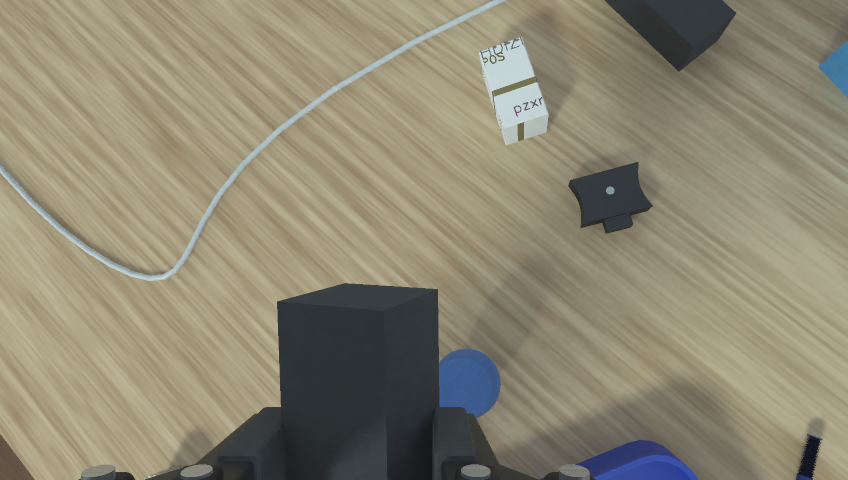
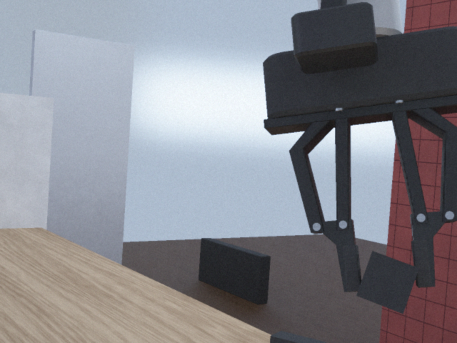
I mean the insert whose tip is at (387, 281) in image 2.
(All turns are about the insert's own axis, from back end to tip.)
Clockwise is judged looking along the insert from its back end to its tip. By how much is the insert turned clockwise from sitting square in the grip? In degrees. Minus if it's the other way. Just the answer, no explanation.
-25
